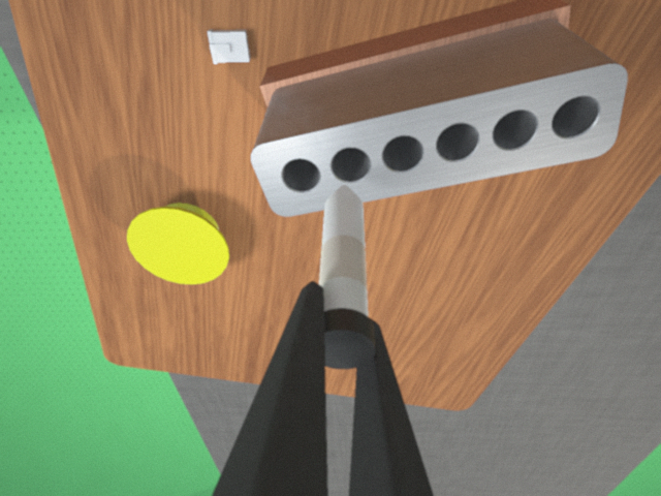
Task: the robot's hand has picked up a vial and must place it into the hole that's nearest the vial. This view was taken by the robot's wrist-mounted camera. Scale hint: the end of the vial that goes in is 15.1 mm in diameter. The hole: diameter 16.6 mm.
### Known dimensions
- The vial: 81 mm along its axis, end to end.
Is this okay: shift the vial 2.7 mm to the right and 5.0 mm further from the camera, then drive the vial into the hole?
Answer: Not yet. That move goes the wrong way. Move the vial 2.7 mm to the right and 5.0 mm nearer to the camera. Then guide it straight in.
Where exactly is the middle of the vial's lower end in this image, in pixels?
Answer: (344, 188)
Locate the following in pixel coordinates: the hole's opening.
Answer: (350, 165)
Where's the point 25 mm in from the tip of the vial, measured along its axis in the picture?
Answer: (343, 225)
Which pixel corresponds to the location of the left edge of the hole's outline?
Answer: (331, 165)
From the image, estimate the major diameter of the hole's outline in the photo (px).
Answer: 39
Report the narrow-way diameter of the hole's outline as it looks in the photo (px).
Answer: 34
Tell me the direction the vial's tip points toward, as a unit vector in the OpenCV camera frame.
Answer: [0.04, -0.66, 0.75]
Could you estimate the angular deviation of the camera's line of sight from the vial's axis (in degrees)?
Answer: 32.9
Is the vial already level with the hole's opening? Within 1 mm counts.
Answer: No
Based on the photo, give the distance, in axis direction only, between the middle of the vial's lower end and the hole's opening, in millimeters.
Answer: 10.1
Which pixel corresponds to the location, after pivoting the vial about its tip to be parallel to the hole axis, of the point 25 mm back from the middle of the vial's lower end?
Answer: (343, 225)
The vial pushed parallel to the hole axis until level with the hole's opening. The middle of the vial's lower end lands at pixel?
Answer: (344, 175)
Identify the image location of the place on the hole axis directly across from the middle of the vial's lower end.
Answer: (350, 178)
